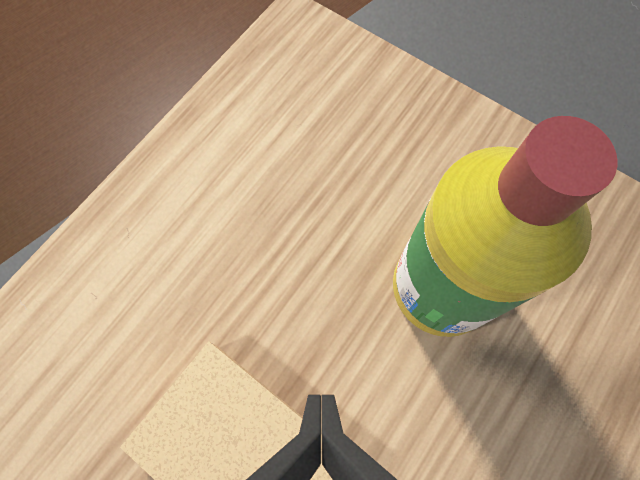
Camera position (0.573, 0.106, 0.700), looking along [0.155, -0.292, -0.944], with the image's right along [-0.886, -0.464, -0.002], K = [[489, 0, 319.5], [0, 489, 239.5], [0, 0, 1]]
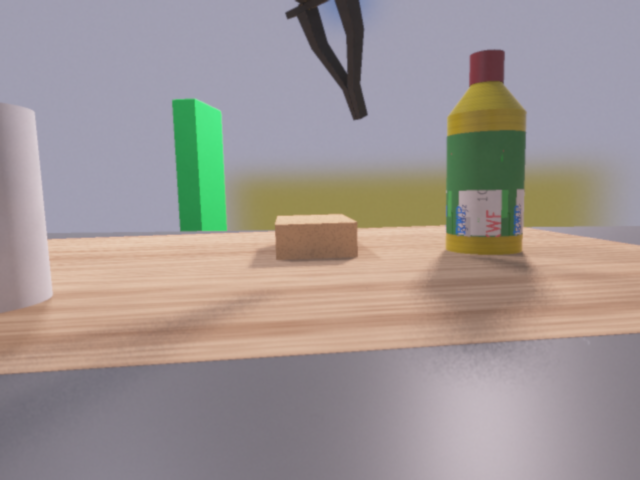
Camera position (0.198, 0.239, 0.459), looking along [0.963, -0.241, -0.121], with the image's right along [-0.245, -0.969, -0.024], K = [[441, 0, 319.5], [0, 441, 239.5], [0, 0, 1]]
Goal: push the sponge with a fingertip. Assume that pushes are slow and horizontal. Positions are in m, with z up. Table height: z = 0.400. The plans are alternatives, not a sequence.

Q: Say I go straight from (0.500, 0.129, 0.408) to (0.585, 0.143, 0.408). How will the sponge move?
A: It slides along with almost no turn.

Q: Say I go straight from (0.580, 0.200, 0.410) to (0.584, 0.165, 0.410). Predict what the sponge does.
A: It slides, and turns counterclockwise by about 10° (seen from above).

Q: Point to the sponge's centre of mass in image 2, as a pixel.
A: (313, 234)

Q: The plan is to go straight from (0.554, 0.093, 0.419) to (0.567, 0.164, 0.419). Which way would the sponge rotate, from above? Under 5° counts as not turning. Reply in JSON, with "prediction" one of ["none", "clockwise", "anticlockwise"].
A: {"prediction": "clockwise"}
